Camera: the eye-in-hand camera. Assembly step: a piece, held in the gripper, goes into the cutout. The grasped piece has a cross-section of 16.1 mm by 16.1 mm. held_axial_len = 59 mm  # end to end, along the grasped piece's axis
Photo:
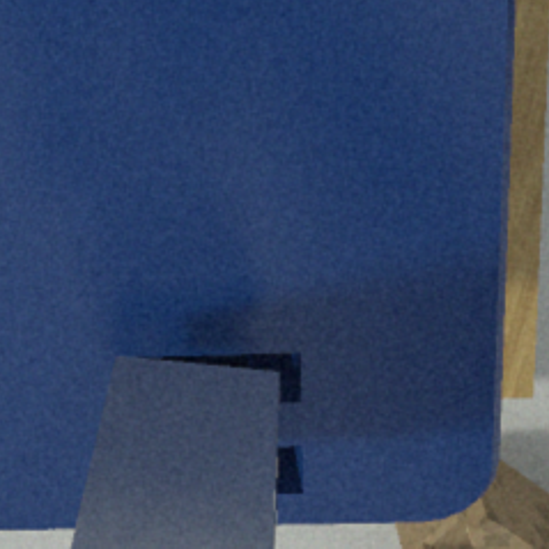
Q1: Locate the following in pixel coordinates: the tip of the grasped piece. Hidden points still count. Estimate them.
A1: (196, 430)

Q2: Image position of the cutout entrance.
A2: (216, 426)

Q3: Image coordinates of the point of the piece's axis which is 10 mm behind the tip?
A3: (188, 501)

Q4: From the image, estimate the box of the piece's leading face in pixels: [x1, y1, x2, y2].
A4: [122, 358, 273, 501]

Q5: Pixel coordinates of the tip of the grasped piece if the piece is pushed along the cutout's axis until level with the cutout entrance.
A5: (192, 389)

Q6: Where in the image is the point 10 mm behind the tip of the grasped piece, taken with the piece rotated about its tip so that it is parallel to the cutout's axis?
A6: (204, 507)

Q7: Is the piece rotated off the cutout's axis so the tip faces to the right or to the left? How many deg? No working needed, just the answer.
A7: 8° right

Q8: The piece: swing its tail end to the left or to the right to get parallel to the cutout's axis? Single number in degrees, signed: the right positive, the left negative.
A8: 8

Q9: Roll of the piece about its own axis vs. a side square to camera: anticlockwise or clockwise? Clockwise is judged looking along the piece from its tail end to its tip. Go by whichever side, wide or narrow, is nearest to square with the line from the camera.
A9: anticlockwise

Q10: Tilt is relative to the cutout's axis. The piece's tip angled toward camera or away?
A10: away

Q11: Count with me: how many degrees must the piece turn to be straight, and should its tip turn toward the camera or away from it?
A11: 4 degrees, toward the camera.

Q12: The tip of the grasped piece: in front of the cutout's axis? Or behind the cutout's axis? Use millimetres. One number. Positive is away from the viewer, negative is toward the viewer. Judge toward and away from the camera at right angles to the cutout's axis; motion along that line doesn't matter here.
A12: -5
